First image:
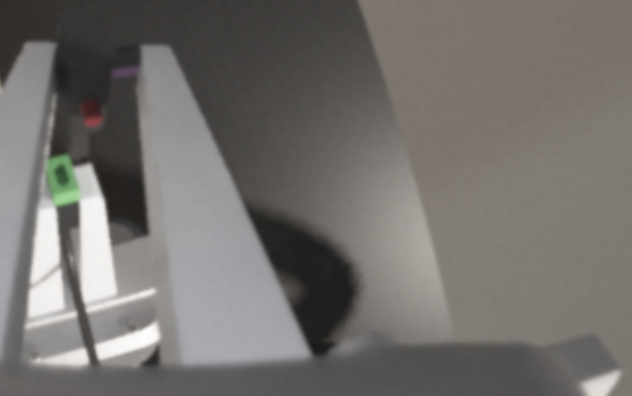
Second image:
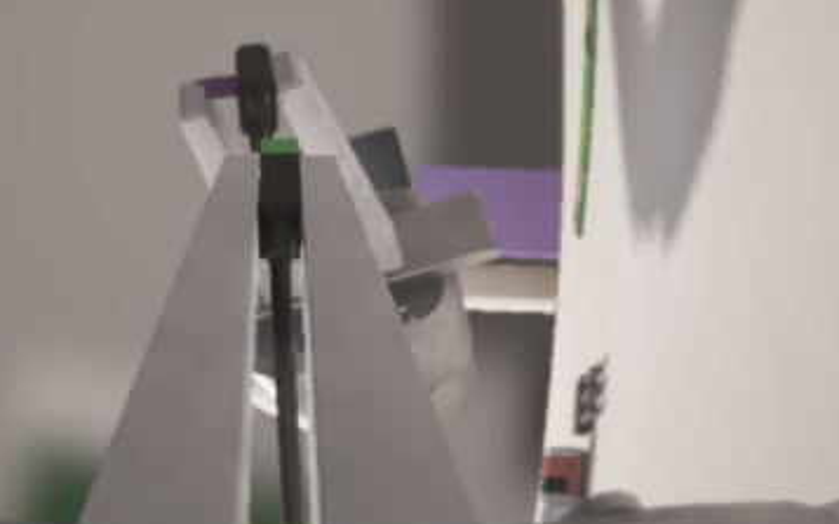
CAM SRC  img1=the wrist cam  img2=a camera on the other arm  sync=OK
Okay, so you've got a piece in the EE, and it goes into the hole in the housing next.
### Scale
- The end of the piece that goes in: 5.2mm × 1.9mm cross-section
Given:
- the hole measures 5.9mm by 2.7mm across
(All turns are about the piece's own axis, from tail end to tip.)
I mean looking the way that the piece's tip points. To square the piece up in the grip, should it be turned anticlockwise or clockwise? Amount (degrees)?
Clockwise, 15 degrees

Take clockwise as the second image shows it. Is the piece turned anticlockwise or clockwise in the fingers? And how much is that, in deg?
Clockwise, 15 degrees

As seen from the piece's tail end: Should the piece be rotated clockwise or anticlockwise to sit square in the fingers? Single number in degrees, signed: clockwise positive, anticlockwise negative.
15
